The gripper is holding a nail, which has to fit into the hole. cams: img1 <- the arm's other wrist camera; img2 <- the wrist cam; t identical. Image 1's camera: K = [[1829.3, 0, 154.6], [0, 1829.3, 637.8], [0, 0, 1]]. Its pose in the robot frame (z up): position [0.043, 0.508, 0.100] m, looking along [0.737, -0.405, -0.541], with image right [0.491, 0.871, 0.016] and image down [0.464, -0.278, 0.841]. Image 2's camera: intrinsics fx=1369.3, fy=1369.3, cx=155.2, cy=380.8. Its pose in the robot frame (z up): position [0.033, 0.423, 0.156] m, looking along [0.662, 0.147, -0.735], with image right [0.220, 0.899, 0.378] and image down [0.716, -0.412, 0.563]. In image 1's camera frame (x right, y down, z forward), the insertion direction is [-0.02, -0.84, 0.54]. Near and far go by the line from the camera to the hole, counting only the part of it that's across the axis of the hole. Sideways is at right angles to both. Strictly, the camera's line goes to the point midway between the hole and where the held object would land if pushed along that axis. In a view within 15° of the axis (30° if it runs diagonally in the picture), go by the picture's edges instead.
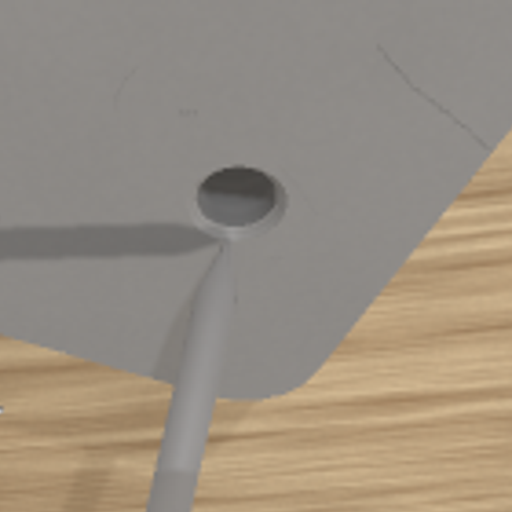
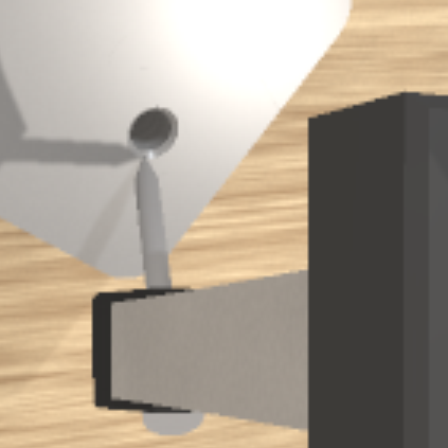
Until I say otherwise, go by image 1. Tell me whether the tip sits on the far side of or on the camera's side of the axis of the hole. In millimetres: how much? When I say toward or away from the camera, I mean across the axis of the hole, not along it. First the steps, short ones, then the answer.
Image 1: tip at (228, 240), hole at (237, 204)
Image 2: tip at (143, 157), hole at (152, 133)
Let g be the gap along the axis, d the offset away from image 1's camera, and s the offset to the right in image 1
s ≈ -0.8 mm
In image 1 it looks 2.8 mm out along the axis: 0.7 g + 0.72 d = 2.8
In image 2 it looks -3.2 mm across the axis (right is positive): -0.74 d + 0.68 s = -3.2
Solving: g = 0.3 mm, d = 3.6 mm
So: Far side, 3.6 mm
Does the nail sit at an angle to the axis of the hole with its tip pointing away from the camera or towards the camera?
Towards
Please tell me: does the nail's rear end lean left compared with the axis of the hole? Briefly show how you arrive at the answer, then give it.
Tip at (228, 240)
20 mm back along its center line: (177, 471)
If it were straight, that would be at (239, 436)
The difference has a component of 65.1 px left
At about 13.31 px/mm, that's 65.1 / 13.31 = 4.9 mm
Its rear end leans asin(4.9 / 20) = 14° that way, so its tip points right
So: Yes
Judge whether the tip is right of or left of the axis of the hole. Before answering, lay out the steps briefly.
Tip at (228, 240), hole at (237, 204)
Gap along the axis ≈ 0.2 mm
Pushed straight in, it lands at (228, 238)
Its miss has a component of 10.2 px left
Scale that way ≈ 12.71 px/mm
Offset = 10.2 / 12.71 = 0.8 mm
So: Left
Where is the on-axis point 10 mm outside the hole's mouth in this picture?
(242, 299)
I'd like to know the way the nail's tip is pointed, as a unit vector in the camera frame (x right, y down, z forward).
[0.21, -0.94, 0.26]
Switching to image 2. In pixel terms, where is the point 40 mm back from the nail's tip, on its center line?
(168, 371)
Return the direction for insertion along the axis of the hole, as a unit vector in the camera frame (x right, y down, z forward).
[-0.38, -0.56, 0.73]
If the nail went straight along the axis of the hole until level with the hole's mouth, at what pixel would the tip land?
(143, 156)
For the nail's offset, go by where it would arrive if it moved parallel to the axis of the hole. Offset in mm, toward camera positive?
-1.9 mm
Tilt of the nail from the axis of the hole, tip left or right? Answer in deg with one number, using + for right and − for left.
21
